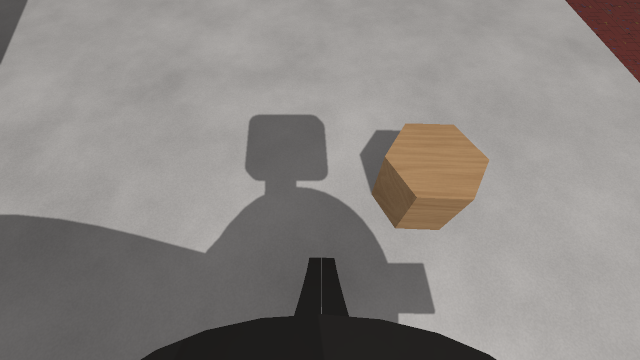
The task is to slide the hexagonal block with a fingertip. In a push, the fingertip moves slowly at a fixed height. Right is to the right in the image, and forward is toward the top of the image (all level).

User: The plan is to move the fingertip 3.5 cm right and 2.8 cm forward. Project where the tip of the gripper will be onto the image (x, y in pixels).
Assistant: [402, 199]

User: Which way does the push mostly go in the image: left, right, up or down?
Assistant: right

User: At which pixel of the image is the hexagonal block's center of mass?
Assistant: [422, 179]

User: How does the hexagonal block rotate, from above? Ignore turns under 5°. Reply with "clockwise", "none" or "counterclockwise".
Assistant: none
